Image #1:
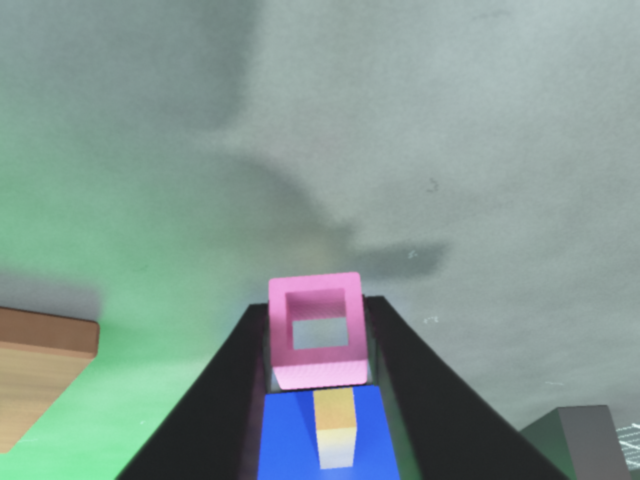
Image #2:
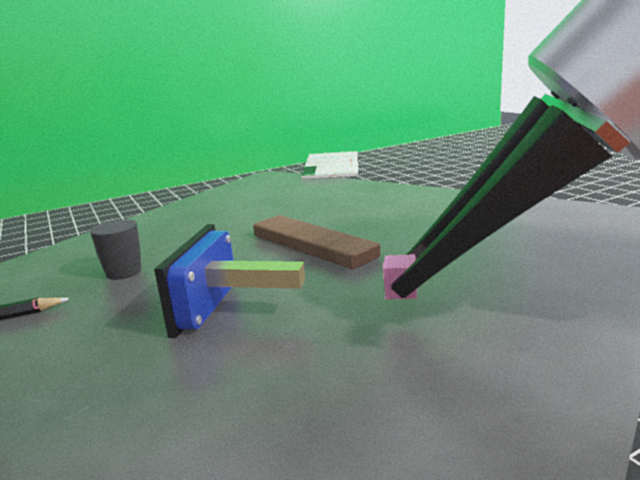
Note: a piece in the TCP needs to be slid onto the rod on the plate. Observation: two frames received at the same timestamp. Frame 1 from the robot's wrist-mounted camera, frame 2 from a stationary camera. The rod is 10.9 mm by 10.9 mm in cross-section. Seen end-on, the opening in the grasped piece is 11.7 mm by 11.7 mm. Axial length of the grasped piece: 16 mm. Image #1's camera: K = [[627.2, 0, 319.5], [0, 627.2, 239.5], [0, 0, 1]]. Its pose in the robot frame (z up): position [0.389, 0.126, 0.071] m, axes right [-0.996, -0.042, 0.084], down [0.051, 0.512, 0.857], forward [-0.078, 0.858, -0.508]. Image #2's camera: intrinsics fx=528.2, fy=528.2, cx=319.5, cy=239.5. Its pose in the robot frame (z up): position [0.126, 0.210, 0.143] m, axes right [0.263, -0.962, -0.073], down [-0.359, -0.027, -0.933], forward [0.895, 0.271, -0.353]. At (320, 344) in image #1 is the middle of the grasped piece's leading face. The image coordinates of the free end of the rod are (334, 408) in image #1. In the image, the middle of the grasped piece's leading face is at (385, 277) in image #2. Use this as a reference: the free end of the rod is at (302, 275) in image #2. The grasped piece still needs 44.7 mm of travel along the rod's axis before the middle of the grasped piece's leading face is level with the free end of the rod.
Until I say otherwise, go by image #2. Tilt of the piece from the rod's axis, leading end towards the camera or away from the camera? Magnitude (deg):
1° towards
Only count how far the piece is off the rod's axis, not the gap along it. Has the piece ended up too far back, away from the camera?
Yes
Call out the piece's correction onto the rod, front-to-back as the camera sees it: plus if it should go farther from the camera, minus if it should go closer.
-3.1 mm
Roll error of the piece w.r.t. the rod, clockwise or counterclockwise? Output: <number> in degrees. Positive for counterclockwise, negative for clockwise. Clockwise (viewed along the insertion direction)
-1
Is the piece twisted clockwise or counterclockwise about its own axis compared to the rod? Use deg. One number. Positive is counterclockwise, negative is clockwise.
-1
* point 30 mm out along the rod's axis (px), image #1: (334, 373)
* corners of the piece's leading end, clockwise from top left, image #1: (277, 309), (358, 302), (366, 383), (280, 389)
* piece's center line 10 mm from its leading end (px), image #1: (318, 329)
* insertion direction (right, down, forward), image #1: [0.02, 0.51, 0.86]
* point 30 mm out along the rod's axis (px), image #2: (356, 276)
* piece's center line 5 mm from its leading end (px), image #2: (394, 276)
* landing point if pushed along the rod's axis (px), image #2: (303, 275)
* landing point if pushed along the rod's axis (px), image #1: (324, 404)
